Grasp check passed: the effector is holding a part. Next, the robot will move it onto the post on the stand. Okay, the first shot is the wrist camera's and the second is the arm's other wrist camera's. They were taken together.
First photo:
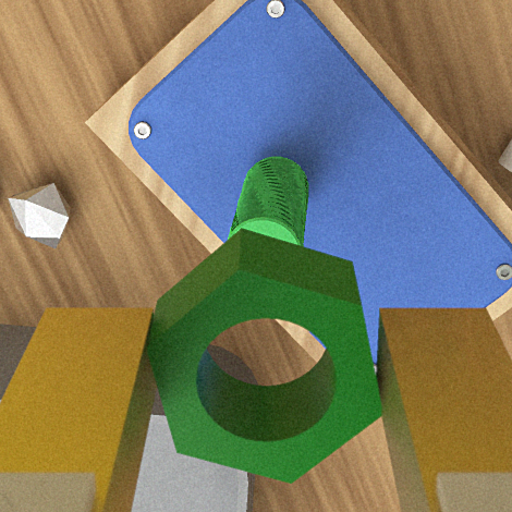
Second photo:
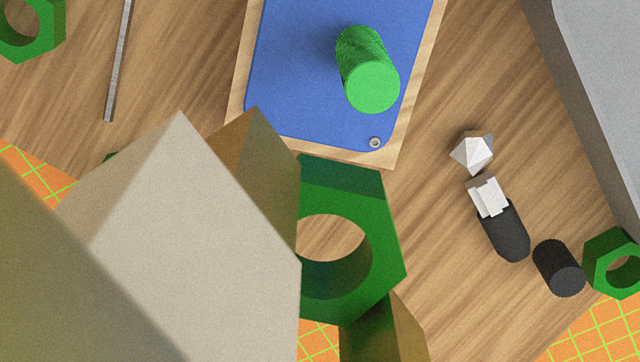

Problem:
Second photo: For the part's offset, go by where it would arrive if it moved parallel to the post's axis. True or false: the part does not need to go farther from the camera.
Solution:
True

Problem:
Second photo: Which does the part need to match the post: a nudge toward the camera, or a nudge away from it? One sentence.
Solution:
It needs a nudge toward the camera.

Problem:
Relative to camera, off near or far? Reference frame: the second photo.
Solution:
Far

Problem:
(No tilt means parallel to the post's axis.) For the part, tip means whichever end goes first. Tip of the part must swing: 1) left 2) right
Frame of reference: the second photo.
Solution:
1

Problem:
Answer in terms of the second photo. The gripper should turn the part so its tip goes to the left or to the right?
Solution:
So the tip goes to the left.

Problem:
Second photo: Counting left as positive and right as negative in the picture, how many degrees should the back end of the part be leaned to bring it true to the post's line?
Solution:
-2°

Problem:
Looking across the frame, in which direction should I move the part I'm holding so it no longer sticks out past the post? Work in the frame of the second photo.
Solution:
To the right.

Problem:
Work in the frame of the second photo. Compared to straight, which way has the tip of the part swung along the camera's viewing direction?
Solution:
Away from the camera
